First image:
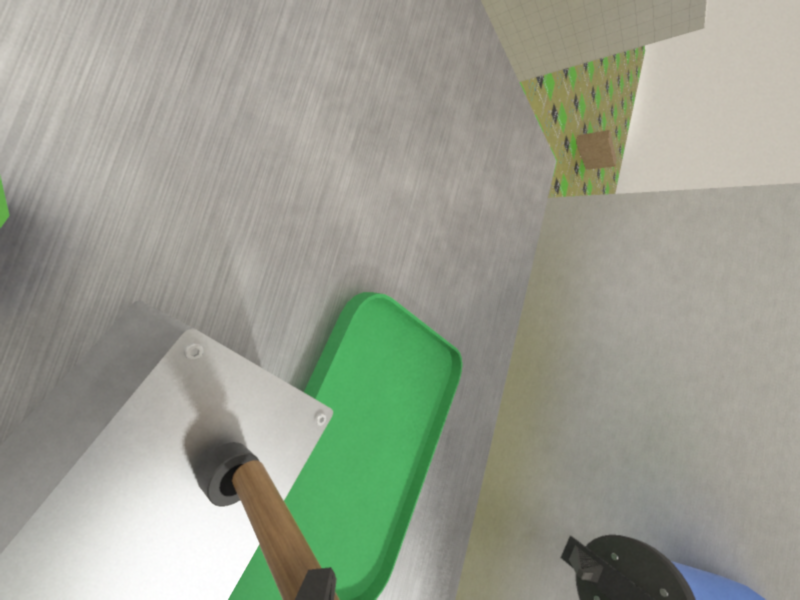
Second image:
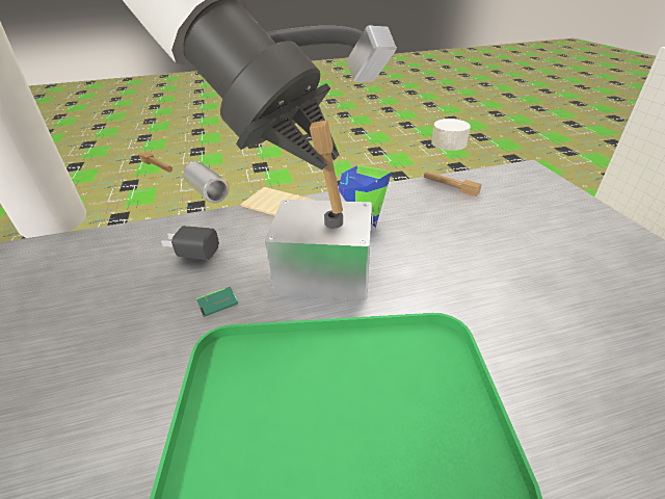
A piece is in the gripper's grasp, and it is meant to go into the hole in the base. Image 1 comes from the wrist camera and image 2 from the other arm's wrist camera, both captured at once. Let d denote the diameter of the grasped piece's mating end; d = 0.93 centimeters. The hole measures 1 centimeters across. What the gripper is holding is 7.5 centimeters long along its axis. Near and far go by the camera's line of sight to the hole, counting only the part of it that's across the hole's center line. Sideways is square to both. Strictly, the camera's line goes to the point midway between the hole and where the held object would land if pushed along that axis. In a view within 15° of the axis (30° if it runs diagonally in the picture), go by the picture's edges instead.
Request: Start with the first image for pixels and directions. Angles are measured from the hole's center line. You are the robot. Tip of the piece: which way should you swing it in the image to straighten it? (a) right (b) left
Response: b
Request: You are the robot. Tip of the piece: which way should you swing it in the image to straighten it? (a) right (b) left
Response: b
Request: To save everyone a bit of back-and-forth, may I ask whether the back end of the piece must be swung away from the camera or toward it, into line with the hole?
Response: Toward
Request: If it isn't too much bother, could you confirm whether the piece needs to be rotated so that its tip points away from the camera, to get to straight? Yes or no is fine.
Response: Yes
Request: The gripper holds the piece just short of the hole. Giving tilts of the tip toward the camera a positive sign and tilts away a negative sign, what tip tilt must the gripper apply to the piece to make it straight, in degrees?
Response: -2°
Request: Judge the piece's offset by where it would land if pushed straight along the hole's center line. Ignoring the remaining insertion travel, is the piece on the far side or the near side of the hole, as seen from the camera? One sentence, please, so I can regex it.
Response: It is on the near side.
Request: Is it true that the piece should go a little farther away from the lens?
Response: Yes
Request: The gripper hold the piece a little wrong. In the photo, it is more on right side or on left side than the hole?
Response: Right side
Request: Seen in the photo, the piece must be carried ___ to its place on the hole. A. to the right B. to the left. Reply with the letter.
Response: B
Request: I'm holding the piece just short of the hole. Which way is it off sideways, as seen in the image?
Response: Right.
